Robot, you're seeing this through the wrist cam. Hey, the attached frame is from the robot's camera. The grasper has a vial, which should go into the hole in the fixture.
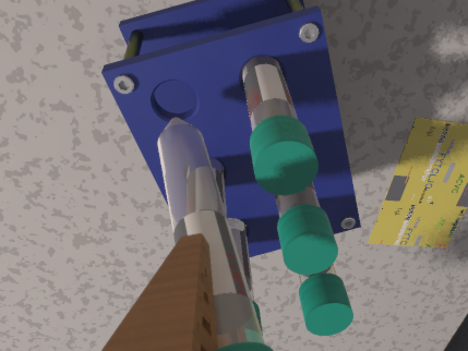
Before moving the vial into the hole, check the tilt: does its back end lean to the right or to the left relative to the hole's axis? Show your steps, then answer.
Tip at [176, 122]
50 mm back along its center line: [200, 223]
If it were straight, that would be at [169, 216]
The difference has a component of 31.0 px to the right
At about 4.07 px/mm, that's 31.0 / 4.07 = 7.6 mm
Its back end leans asin(7.6 / 50) = 9° that way, so its tip points to the left
Answer: Right

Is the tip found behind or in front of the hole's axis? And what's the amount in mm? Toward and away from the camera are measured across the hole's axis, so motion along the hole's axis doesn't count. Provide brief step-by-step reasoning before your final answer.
Tip at [176, 122], hole at [175, 102]
Gap along the axis ≈ 16.6 mm
Pushed straight in, it lands at [177, 99]
Its miss has a component of 2.3 px toward the viewer
Scale that way ≈ 2.63 px/mm
Offset = 2.3 / 2.63 = 0.9 mm
Answer: 0.9 mm in front

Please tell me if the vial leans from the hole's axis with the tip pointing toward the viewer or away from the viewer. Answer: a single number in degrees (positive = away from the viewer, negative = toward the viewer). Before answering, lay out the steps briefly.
If it were straight, the vial would be seen about 28° from end-on
It's seen about 31° from end-on
Its back end leans 31 - 28 = 3° away from the viewer, so its tip points toward the viewer
Answer: -3
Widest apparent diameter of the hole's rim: 45 px
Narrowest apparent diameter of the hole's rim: 39 px
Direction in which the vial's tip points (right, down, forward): [-0.30, -0.65, 0.70]
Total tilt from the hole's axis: 9 deg
